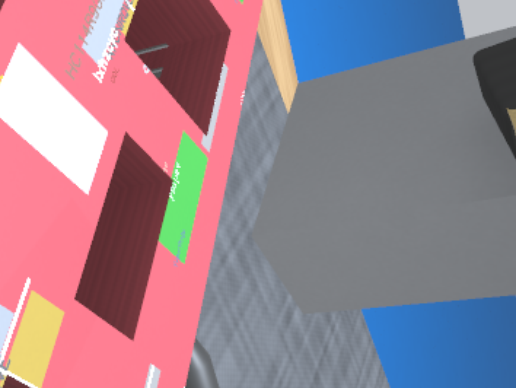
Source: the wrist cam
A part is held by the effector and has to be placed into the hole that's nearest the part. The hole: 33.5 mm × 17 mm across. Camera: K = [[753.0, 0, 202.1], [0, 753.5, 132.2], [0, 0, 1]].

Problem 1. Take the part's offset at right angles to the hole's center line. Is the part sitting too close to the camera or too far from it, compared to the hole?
Too close
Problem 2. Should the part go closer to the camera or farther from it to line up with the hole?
Farther
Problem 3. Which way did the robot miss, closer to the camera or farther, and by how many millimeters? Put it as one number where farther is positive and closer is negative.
-4.6 mm
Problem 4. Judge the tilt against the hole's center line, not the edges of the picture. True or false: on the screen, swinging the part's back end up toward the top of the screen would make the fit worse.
True
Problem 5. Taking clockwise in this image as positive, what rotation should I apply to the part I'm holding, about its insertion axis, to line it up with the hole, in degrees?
-13°
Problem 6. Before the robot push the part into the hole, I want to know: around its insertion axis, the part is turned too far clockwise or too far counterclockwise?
Too far clockwise
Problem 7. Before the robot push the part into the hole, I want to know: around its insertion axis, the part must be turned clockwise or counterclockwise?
Counterclockwise
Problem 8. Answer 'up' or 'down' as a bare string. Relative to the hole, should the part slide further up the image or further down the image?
down
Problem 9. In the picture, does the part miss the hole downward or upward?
It misses upward in the picture.
